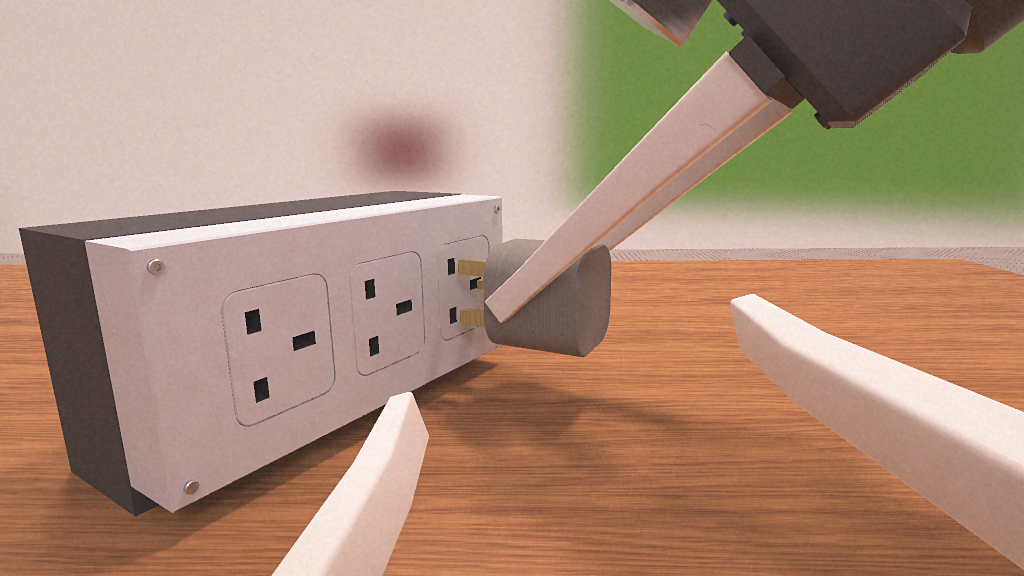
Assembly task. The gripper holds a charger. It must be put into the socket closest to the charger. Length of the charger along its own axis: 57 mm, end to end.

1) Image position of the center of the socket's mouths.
(465, 286)
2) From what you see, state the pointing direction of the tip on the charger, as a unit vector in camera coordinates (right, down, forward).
[-0.89, -0.09, 0.45]
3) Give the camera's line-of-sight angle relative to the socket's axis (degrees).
53°
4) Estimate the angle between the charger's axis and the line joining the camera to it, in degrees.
60°
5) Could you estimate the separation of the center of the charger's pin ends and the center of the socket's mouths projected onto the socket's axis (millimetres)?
4.3 mm
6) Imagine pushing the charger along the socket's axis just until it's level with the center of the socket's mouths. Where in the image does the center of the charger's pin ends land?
(464, 285)
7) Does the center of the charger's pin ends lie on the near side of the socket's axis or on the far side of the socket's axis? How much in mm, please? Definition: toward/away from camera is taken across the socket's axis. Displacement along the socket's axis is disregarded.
Near side, 1.1 mm
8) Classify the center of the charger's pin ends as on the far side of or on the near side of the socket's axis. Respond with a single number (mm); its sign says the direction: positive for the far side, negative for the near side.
-1.1
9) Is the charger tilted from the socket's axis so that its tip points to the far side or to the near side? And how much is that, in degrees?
Near side, 6°
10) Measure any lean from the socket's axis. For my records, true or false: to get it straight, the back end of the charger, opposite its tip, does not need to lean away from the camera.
True
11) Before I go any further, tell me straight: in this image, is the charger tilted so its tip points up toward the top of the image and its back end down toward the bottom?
No
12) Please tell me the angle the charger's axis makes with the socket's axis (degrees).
6°
